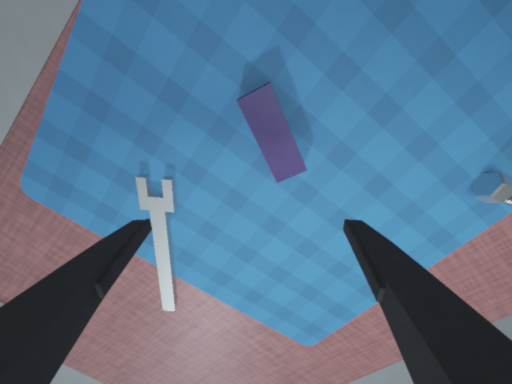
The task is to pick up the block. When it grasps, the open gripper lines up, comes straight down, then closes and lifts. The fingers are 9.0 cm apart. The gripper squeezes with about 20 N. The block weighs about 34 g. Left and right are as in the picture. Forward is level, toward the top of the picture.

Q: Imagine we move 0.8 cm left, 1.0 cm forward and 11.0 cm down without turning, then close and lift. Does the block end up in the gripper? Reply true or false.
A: true

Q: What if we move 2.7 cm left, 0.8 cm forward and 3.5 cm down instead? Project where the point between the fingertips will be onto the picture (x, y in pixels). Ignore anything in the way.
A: (204, 177)

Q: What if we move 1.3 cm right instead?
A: (273, 224)

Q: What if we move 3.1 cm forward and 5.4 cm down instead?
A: (251, 130)

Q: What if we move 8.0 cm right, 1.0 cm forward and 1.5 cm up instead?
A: (449, 228)

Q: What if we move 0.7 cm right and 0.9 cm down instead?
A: (261, 214)

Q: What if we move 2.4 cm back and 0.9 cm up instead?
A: (245, 275)

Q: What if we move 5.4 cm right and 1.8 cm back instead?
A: (355, 257)

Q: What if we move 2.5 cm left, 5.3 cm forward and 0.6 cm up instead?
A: (170, 107)
